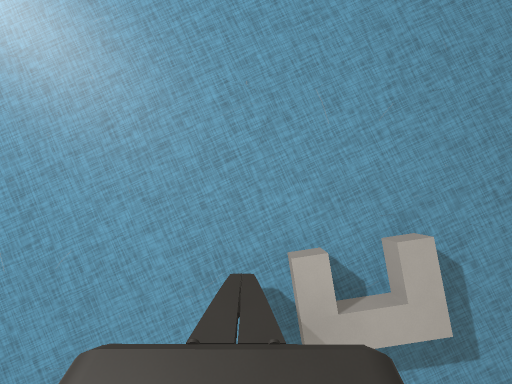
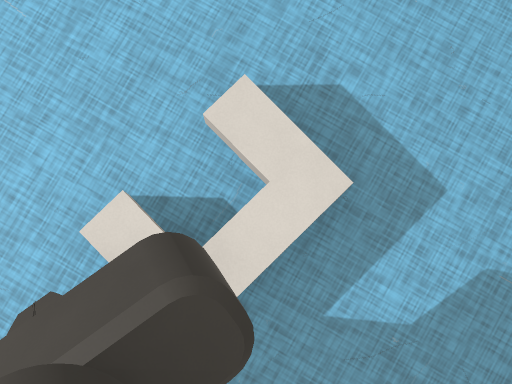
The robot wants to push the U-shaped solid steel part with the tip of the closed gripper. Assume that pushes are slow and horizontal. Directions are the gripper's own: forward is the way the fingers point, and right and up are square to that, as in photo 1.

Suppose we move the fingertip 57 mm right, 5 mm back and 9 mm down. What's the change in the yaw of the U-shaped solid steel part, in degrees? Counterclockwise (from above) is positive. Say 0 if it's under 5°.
0

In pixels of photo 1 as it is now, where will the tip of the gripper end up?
(329, 292)

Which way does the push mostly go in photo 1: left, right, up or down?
right

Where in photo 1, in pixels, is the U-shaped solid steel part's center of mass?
(365, 299)
